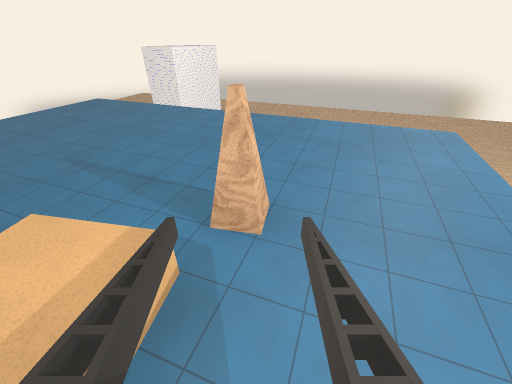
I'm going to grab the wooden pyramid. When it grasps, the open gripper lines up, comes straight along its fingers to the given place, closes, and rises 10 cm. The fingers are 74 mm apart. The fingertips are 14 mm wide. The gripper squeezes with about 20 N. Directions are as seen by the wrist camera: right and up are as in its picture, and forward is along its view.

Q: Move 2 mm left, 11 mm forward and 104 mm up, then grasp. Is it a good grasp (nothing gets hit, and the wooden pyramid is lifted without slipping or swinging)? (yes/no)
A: no

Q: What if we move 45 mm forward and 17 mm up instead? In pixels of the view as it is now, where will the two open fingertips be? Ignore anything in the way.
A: (195, 196) and (290, 196)

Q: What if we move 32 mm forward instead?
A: (191, 220) and (293, 219)
